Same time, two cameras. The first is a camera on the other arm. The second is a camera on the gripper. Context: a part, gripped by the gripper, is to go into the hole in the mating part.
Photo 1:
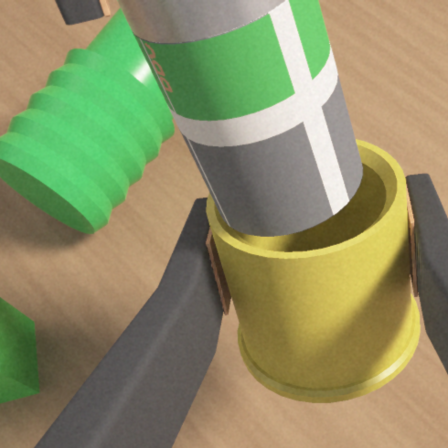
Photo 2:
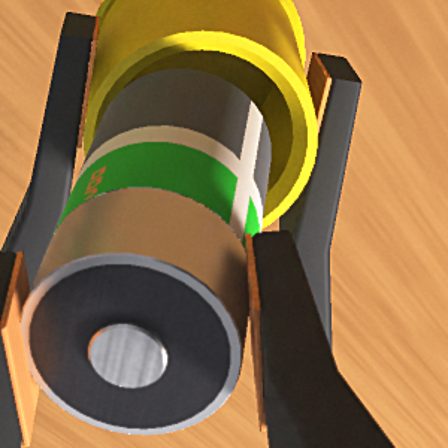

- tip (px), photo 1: (289, 184)
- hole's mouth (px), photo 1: (304, 190)
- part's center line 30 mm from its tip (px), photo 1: (230, 26)
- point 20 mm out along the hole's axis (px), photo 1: (287, 87)
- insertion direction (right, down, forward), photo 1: [0.13, 0.73, 0.67]
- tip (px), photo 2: (183, 150)
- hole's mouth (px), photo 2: (199, 145)
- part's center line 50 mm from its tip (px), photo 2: (128, 351)
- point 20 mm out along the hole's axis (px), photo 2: (203, 209)
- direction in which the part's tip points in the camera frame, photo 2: [0.17, -0.60, 0.78]
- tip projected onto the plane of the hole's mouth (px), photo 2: (183, 144)
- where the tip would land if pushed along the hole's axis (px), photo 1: (291, 193)

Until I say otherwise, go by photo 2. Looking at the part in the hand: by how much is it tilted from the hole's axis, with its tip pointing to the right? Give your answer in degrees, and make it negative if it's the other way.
8

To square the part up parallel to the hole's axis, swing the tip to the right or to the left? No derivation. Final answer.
left

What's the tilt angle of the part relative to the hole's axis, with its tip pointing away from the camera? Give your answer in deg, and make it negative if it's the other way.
-1

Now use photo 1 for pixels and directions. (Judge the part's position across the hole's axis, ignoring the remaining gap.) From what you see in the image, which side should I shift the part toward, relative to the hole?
The right

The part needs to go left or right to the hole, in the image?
Right
